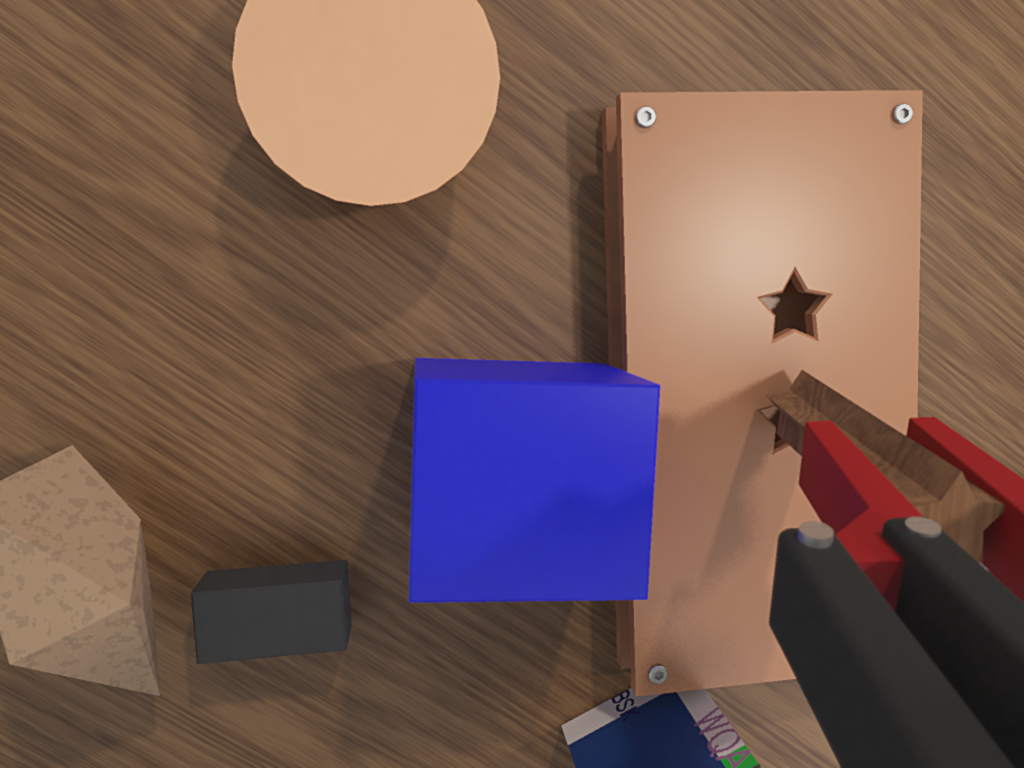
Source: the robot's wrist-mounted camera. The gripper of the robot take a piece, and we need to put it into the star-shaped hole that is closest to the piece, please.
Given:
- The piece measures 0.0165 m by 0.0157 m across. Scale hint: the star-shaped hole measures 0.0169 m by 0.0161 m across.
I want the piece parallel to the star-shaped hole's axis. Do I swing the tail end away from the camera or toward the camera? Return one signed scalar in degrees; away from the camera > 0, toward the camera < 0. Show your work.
Tip at [799, 404]
50 mm back along its center line: [906, 486]
If it were straight, that would be at [937, 445]
The difference has a component of 12.7 px toward the camera
At about 5.19 px/mm, that's 12.7 / 5.19 = 2.4 mm
Its tail end leans asin(2.4 / 50) = 3° that way, so its tip points away from the camera
So: 3
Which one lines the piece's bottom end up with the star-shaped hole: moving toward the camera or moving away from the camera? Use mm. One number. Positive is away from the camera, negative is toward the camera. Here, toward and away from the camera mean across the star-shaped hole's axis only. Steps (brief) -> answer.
Tip at [799, 404], star-shaped hole at [795, 419]
Gap along the axis ≈ 3.8 mm
Pushed straight in, it lands at [792, 402]
Its miss has a component of 8.4 px toward the camera
Scale that way ≈ 3.86 px/mm
Offset = 8.4 / 3.86 = 2.2 mm
So: 2.2
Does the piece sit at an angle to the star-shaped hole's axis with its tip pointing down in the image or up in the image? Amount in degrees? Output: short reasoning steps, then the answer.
Tip at [799, 404]
50 mm back along its center line: [906, 486]
If it were straight, that would be at [937, 445]
The difference has a component of 48.4 px down in the image
At about 5.75 px/mm, that's 48.4 / 5.75 = 8.4 mm
Its tail end leans asin(8.4 / 50) = 10° that way, so its tip points up in the image
So: 10° up
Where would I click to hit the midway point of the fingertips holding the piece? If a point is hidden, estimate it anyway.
[866, 451]
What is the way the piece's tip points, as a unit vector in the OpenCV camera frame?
[-0.03, -0.25, 0.97]
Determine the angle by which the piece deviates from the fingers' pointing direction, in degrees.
7
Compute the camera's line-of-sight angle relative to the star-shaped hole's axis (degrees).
28
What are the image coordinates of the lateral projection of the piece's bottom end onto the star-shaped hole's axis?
[802, 422]
